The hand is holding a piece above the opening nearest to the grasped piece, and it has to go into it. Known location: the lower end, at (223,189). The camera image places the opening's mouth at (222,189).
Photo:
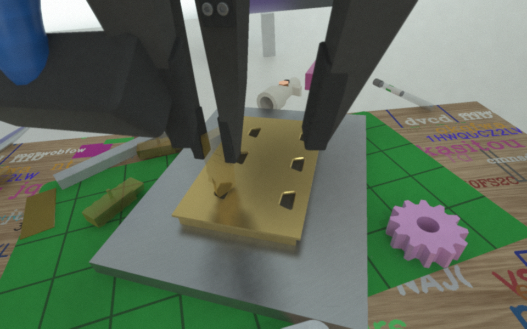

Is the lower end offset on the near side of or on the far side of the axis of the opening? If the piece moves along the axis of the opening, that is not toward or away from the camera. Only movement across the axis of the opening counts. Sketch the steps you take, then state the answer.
Lower end at (223,189), opening at (222,189)
Gap along the axis ≈ 1.7 mm
Pushed straight in, it lands at (224,191)
Its miss has a component of 1.7 px to the near side
Scale that way ≈ 0.81 px/mm
Offset = 1.7 / 0.81 = 2.1 mm
Answer: Near side

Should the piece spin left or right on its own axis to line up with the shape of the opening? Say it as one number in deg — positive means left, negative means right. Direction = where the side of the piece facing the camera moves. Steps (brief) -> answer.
Across its lower end, its midline runs from (215,195) to (231,184)
Matched to the opening, that would run from (219,196) to (228,182)
So it's rolled about 25° left
Answer: -25

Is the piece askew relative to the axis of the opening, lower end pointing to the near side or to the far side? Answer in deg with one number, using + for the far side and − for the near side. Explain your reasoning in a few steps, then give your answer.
If it were straight, the piece would be seen about 48° from end-on
It's seen about 53° from end-on
Its tail end leans 53 - 48 = 5° to the far side, so its lower end points to the near side
Answer: -5
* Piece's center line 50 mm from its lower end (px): (214,134)
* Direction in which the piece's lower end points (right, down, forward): [0.07, 0.84, 0.54]
